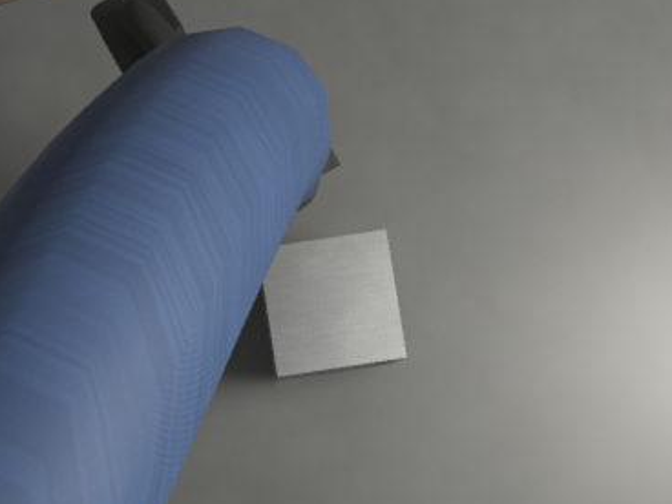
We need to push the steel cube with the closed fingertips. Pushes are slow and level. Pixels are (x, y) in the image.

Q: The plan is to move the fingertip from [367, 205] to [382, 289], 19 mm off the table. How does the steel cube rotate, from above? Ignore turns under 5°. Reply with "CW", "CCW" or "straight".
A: CW
